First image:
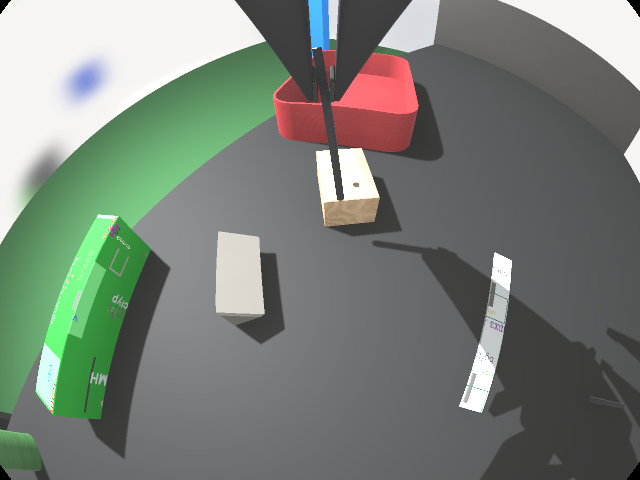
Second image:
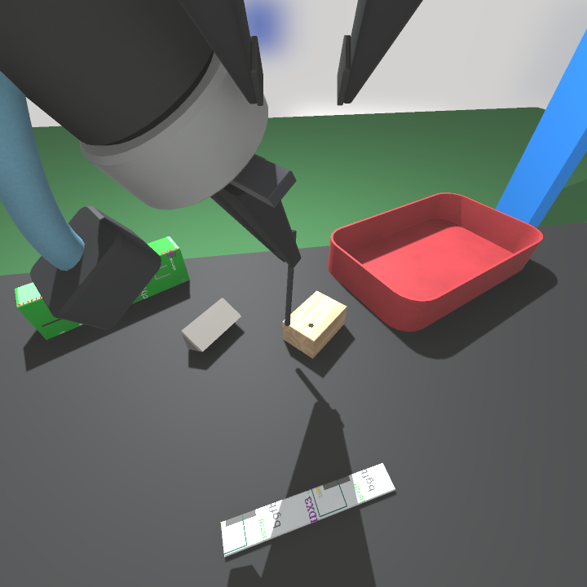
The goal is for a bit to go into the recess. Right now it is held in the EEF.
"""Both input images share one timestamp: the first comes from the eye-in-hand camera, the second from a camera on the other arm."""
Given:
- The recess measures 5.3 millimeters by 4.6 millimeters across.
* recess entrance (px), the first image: (356, 184)
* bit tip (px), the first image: (340, 198)
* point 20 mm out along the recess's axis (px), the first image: (358, 161)
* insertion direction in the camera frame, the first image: [0.04, 0.54, 0.84]
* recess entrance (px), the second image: (311, 325)
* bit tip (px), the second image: (287, 324)
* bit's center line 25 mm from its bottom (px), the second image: (288, 300)
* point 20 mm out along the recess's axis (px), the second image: (312, 310)
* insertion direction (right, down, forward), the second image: [0.00, 0.73, 0.69]
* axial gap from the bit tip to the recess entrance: 6 mm
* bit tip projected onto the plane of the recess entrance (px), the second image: (287, 329)
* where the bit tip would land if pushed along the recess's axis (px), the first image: (340, 206)
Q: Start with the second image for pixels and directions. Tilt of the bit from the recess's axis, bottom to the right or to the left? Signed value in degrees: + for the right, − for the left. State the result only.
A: -3
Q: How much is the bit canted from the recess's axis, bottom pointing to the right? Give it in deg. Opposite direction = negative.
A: -3
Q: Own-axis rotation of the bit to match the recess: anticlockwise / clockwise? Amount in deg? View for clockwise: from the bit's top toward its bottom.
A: Unclear from this view: somewhere between 17° clockwise and 21° anticlockwise. A closer look or another angle would help.
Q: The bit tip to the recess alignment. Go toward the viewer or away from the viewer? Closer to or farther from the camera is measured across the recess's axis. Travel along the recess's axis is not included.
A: away
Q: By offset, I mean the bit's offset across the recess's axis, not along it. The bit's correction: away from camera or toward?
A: Away from the camera.
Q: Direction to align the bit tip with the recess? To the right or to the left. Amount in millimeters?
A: 21 mm right
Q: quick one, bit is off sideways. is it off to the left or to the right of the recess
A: to the left
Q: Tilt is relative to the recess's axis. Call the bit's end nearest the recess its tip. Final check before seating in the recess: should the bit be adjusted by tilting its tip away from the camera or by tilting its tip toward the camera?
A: It should be adjusted by tilting its tip 14° away from the camera.
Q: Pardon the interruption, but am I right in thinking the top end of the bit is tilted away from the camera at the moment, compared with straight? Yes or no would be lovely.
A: Yes
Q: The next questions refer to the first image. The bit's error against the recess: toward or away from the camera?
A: Toward
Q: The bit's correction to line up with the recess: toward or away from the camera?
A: Away
